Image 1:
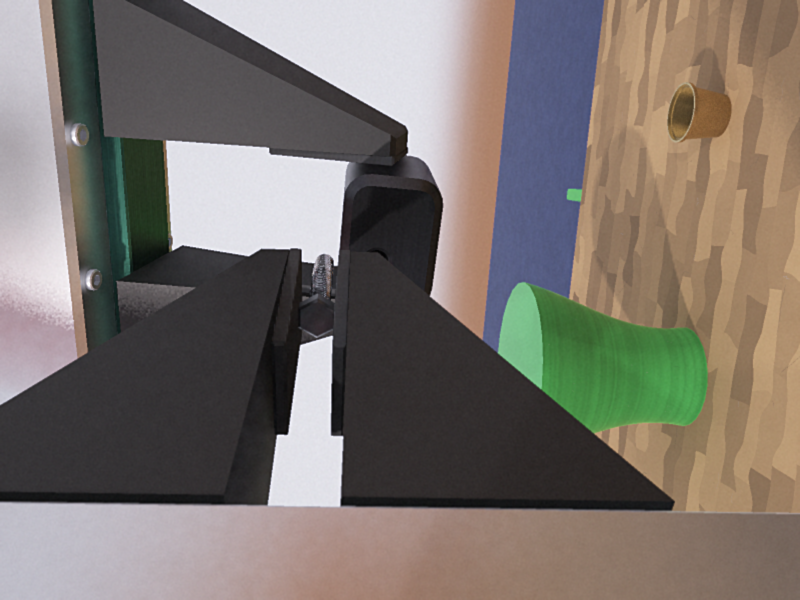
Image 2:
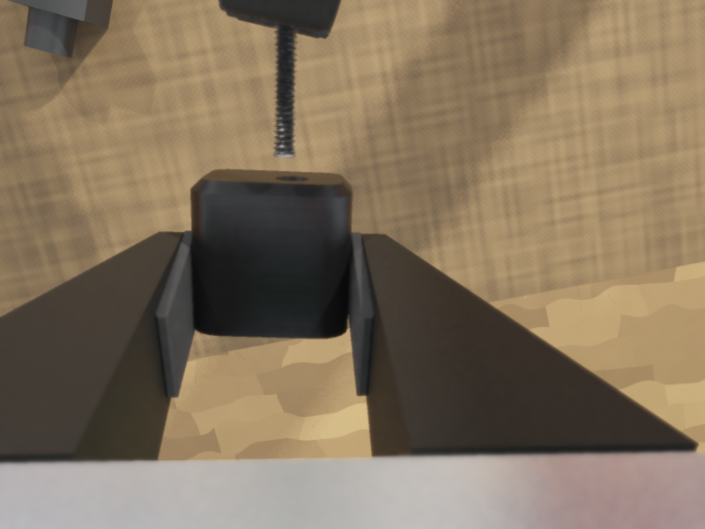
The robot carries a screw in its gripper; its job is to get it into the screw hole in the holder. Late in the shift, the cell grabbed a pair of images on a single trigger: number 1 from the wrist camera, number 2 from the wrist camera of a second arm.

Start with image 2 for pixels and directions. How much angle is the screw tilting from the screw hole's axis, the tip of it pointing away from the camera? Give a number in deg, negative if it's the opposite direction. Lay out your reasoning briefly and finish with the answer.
If it were straight, the screw would be seen about 84° from end-on
It's seen about 84° from end-on
Its rear end leans 84 - 84 = 0°
Answer: 0

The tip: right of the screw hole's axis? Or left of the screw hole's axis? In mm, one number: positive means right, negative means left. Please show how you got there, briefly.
Tip at x=284, y=156, screw hole at x=292, y=178
Gap along the axis ≈ 5.2 mm
Pushed straight in, it lands at x=284, y=187
Its miss has a component of 8.3 px left
Scale that way ≈ 5.66 px/mm
Offset = 8.3 / 5.66 = 1.5 mm
Answer: -1.5

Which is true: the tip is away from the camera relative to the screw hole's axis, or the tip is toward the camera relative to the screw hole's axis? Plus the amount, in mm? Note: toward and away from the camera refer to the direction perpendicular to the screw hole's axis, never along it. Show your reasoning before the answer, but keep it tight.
Image 2: tip at x=284, y=156, screw hole at x=292, y=178
Image 1: tip at x=324, y=262, screw hole at x=377, y=262
Let g be the gap along the axis, d the offset away from image 2's camera, and s the offset to the right in image 2
s ≈ -1.5 mm
In image 2 it looks 3.7 mm out along the axis: 0.99 g + 0.14 d = 3.7
In image 1 it looks -10.7 mm across the axis (right is positive): 1.0 d - 0.1 s = -10.7
Solving: g = 5.3 mm, d = -10.8 mm
Answer: 10.8 mm toward

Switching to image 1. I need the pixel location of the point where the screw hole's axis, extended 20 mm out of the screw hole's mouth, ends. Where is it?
x=379, y=295

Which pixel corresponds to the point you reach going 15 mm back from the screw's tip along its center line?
x=321, y=288

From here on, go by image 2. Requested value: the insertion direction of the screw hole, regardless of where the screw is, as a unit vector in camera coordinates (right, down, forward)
[-0.04, 0.96, 0.26]

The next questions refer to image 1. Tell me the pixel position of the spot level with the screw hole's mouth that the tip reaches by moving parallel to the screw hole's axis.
x=325, y=254

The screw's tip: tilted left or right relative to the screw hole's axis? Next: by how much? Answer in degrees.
0°
